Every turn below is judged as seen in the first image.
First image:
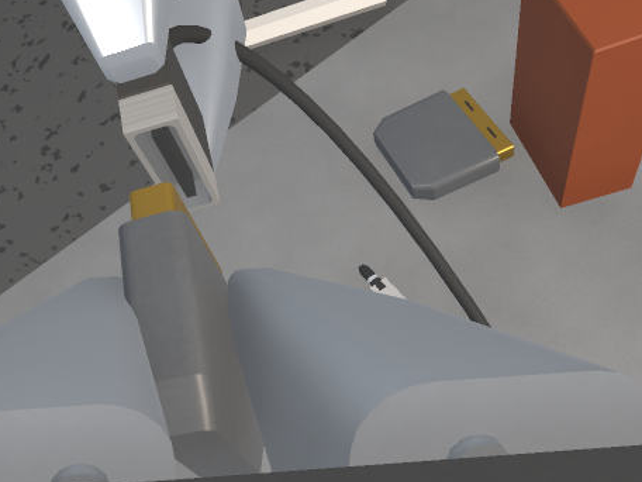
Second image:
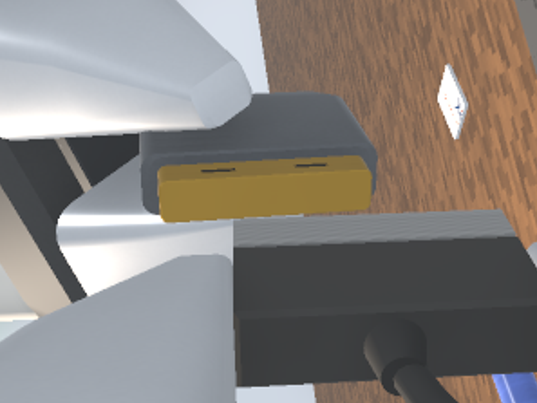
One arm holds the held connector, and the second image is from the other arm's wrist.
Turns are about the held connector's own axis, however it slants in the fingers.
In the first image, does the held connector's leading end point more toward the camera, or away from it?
away
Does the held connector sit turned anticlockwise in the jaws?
yes
